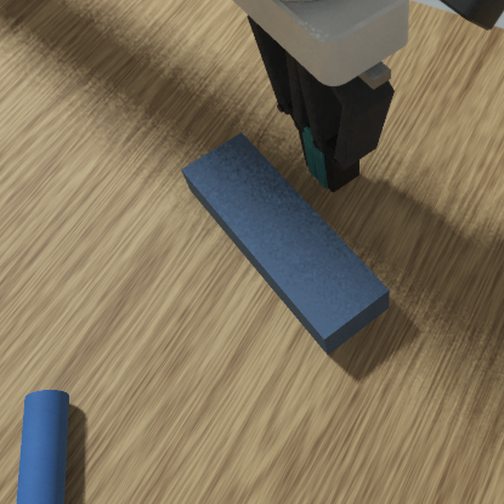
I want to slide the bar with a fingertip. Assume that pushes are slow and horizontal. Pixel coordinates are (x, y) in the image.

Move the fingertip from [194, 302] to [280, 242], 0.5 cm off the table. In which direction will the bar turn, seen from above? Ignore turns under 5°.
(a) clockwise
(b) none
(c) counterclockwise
b
